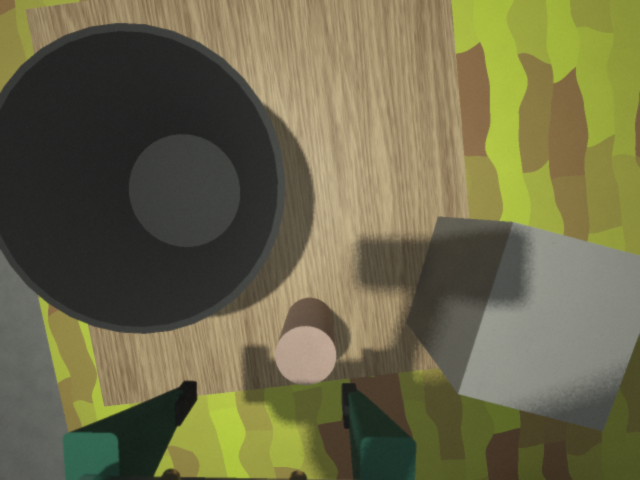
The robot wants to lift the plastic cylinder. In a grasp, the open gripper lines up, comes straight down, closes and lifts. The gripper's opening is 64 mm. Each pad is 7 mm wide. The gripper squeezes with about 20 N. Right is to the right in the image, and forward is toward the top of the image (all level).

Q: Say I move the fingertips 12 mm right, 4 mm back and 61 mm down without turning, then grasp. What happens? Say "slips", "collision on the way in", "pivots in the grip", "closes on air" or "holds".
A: holds

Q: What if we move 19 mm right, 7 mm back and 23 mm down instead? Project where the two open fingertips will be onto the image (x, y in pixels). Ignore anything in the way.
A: (251, 380) and (376, 381)

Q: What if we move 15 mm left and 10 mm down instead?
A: (173, 379) and (308, 381)

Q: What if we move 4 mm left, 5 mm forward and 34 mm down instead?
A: (213, 346) and (330, 348)

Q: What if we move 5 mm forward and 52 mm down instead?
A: (230, 335) and (336, 336)

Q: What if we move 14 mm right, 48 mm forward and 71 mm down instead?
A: (257, 259) and (357, 260)

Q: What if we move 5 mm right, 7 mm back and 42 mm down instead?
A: (234, 361) and (346, 363)
